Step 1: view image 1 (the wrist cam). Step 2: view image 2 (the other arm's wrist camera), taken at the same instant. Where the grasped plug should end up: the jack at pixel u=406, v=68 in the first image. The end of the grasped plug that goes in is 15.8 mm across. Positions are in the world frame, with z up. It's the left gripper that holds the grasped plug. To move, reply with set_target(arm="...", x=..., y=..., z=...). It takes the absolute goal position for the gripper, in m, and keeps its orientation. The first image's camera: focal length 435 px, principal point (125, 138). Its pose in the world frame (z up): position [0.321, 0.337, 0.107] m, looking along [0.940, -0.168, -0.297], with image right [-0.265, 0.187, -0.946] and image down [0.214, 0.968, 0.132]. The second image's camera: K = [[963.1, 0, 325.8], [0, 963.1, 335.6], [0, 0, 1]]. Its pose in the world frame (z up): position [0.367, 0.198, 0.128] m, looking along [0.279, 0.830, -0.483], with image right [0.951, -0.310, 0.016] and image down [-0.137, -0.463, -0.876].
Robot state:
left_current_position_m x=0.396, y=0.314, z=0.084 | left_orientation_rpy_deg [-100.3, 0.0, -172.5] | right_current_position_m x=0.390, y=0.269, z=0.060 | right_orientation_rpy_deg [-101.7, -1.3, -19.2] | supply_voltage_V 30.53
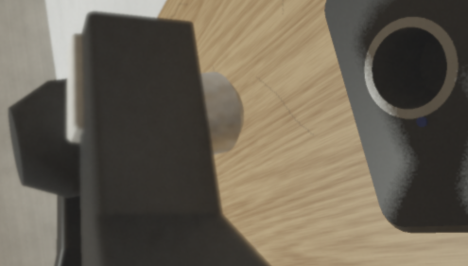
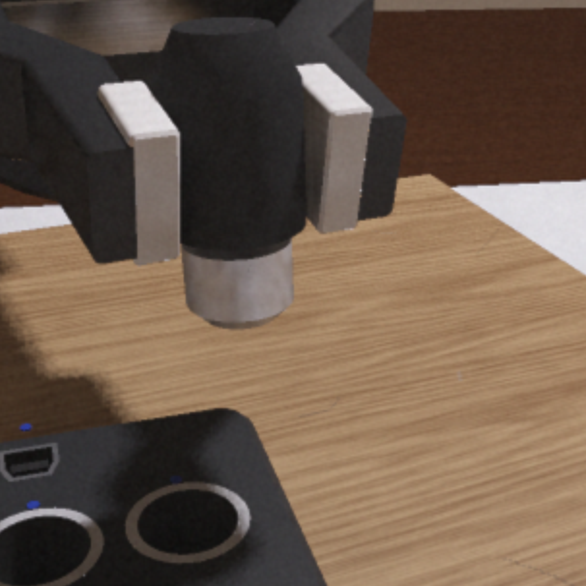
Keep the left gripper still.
set_target(arm="left", x=0.396, y=0.314, z=0.084)

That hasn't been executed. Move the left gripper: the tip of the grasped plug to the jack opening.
set_target(arm="left", x=0.386, y=0.312, z=0.048)
